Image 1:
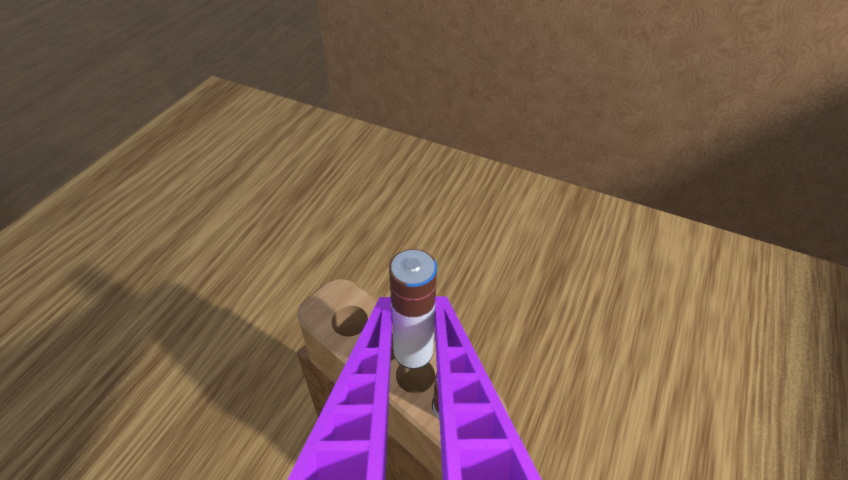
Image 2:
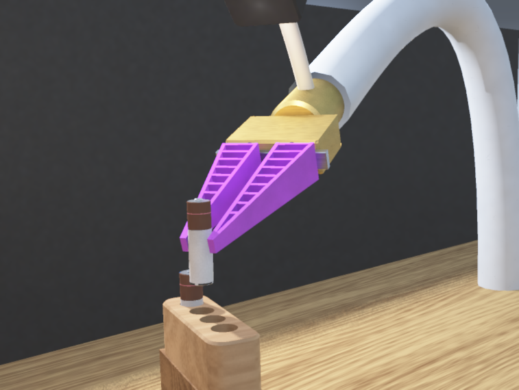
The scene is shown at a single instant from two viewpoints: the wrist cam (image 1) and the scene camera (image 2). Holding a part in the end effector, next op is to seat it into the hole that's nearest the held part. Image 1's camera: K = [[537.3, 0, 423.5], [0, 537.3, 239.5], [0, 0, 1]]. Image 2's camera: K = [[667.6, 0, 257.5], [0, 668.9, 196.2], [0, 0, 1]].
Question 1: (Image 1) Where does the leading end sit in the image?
(413, 352)

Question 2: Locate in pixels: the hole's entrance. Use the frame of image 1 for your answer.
(415, 374)

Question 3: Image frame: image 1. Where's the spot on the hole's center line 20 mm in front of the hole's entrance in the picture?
(415, 348)

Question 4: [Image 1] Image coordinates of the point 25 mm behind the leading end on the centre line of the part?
(413, 313)

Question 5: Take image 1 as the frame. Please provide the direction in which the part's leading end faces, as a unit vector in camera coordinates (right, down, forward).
[-0.01, 0.66, 0.75]

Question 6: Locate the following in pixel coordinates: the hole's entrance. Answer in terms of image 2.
(201, 310)

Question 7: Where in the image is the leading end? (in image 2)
(201, 283)

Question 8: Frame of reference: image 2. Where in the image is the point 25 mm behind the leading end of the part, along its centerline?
(200, 242)

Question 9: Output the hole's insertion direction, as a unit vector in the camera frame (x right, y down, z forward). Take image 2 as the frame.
[0.03, 0.99, 0.12]

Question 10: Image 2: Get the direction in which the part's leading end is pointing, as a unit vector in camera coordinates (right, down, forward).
[0.03, 0.99, 0.12]

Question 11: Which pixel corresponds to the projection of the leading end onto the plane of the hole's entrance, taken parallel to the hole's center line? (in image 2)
(202, 311)

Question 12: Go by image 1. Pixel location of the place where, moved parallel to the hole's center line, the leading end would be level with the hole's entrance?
(413, 374)

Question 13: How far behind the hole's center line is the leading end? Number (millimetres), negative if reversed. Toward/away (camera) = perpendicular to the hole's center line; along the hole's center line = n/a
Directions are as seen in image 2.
-0.4

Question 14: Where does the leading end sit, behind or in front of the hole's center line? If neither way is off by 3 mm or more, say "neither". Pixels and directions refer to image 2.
neither
